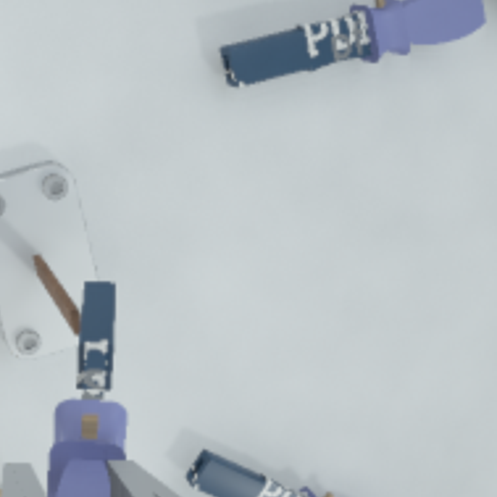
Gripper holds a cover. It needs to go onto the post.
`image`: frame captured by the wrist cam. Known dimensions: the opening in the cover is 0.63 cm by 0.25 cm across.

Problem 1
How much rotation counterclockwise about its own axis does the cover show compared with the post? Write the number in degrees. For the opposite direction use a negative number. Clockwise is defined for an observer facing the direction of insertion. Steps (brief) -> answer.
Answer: Across its leading end, its midline runs from (83, 302) to (115, 303)
Matched to the post, that would run from (83, 305) to (114, 300)
So it's rolled about 13° clockwise
=> -13
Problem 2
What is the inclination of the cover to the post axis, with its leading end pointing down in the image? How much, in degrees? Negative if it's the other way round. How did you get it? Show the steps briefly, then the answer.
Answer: Leading end at (99, 302)
50 mm back along its center line: (86, 472)
If it were straight, that would be at (180, 409)
The difference has a component of 69.8 px down in the image
At about 5.87 px/mm, that's 69.8 / 5.87 = 11.9 mm
Its back end leans asin(11.9 / 50) = 14° that way, so its leading end points up in the image
=> -14
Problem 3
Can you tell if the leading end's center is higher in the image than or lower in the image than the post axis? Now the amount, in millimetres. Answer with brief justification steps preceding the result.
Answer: Leading end at (99, 302), post at (77, 322)
Gap along the axis ≈ 3.4 mm
Pushed straight on, it lands at (95, 297)
Its miss has a component of 25.2 px up in the image
Scale that way ≈ 4.65 px/mm
Offset = 25.2 / 4.65 = 5.4 mm
=> higher, 5.4 mm
